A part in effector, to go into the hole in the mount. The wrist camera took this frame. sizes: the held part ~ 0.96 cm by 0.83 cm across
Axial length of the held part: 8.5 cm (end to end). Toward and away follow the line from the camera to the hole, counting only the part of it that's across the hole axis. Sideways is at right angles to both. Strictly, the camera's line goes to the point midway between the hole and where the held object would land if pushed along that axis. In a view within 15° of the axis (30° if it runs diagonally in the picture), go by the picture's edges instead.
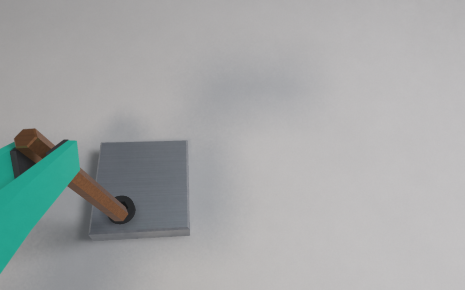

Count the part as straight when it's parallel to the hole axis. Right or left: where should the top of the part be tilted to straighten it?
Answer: right
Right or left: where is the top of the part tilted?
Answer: left
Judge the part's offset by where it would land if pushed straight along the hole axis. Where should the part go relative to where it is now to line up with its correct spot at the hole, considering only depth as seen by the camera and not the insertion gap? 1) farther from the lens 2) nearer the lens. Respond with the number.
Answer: 1
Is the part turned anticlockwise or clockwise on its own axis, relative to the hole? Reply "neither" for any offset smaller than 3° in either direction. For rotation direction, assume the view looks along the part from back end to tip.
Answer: Clockwise
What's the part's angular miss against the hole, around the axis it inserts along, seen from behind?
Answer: 6 degrees clockwise
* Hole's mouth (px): (120, 208)
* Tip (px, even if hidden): (120, 214)
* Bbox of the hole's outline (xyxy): [112, 201, 127, 214]
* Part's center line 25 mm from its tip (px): (100, 198)
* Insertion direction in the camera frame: [-0.08, 0.53, 0.84]
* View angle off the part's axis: 32°
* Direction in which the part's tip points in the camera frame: [0.14, 0.50, 0.85]
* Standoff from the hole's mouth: 11.6 mm
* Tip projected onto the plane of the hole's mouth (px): (124, 221)
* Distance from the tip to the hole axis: 9.3 mm
